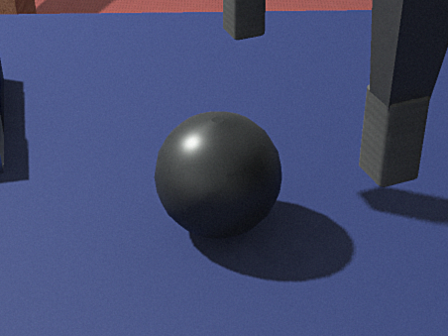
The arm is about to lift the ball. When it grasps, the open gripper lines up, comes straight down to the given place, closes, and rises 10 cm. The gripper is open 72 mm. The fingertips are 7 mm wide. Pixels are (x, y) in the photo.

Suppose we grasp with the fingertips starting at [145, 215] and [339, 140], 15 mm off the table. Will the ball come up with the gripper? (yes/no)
yes
